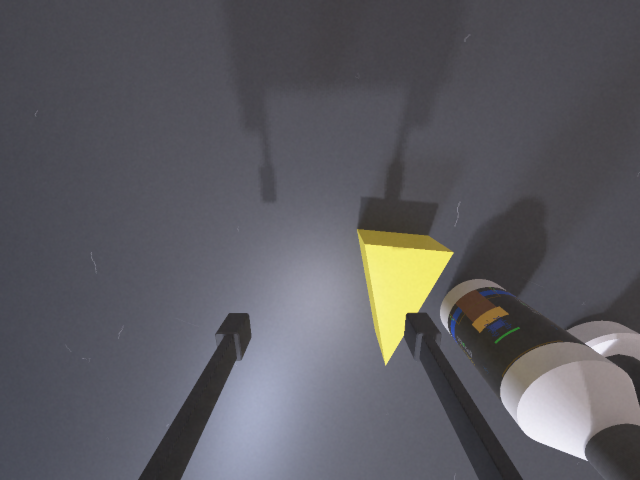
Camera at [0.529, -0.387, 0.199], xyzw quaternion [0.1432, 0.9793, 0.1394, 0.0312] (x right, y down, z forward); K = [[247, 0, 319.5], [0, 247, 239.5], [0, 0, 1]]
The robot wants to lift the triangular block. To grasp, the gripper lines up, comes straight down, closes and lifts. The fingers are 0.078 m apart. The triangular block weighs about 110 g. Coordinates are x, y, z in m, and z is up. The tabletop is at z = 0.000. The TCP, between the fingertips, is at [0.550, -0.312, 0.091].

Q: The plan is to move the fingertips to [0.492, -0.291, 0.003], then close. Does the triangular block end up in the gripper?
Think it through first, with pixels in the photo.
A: Open fingertips: [353, 267] and [446, 266]
Their height above the table: 0.003 m
Way in: clear.
The fingers overlap it by 0.039 m from their tips.
Width at the pads: 0.046 m
Once gripped, the pads press on it about 15° from head-on.
Weight: about 110 g
Center of mass: [392, 278], 0.003 m horizontally from the middle of where it's gripped
The pads can hold that.
Answer: Yes.

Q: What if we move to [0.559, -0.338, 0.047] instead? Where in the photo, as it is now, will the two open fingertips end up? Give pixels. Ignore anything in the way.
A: [243, 254] and [362, 253]

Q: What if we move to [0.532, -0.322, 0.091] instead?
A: [277, 301] and [437, 300]

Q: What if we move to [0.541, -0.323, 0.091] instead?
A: [260, 302] and [419, 302]

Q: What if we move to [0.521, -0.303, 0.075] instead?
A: [311, 310] and [450, 309]
